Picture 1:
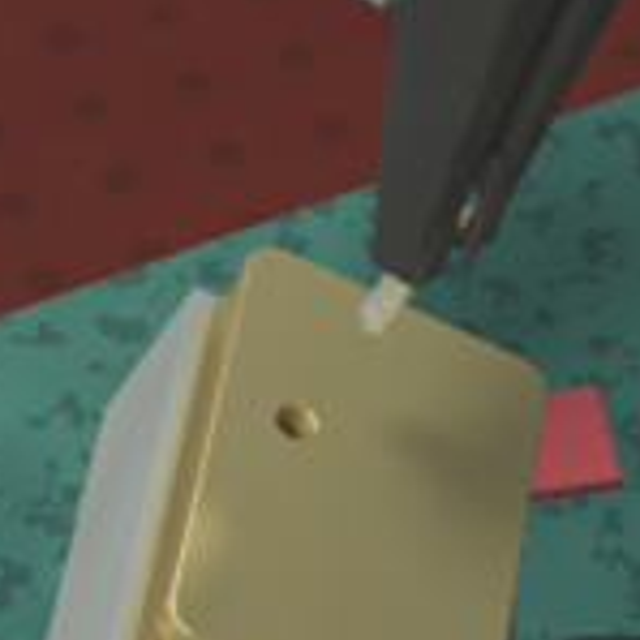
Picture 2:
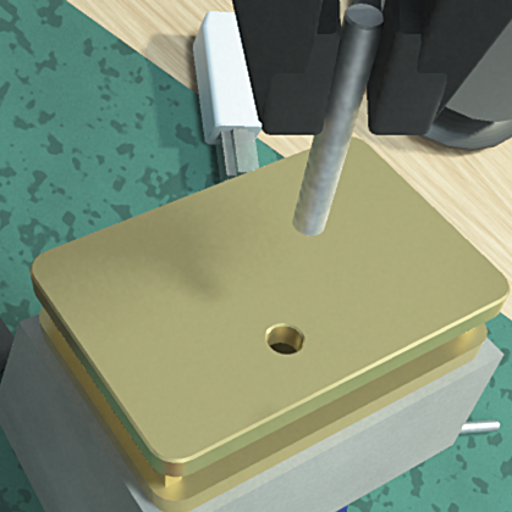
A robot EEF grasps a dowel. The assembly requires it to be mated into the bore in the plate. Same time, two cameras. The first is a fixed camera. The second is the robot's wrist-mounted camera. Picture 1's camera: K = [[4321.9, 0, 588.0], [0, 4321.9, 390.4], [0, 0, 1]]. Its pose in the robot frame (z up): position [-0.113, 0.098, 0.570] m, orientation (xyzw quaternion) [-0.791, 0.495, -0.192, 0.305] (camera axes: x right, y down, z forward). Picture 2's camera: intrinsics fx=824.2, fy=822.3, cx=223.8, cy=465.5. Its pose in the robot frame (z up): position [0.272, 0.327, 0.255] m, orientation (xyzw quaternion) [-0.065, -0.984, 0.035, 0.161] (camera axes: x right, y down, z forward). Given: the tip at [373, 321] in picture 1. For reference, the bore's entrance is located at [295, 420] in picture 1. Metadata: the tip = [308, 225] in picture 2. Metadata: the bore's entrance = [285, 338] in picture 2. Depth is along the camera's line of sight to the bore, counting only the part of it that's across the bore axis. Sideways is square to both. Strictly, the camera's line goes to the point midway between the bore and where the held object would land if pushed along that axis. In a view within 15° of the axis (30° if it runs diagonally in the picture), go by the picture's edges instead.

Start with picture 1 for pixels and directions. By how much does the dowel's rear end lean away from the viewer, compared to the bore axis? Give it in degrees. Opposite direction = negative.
-3

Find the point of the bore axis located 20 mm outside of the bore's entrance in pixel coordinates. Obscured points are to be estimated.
[361, 337]

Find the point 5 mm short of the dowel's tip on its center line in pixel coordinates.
[388, 300]

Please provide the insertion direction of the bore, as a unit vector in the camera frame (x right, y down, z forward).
[-0.48, 0.55, 0.69]

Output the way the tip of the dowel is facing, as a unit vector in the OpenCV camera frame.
[-0.44, 0.54, 0.72]

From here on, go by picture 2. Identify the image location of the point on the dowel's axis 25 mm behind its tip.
[355, 51]

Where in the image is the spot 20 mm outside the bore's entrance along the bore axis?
[303, 245]

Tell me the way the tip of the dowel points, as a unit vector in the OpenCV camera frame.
[-0.12, 0.49, 0.86]

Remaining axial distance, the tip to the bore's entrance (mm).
24 mm

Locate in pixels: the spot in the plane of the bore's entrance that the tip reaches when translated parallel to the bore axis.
[285, 339]

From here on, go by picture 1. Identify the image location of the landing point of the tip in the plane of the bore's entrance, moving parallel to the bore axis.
[294, 420]
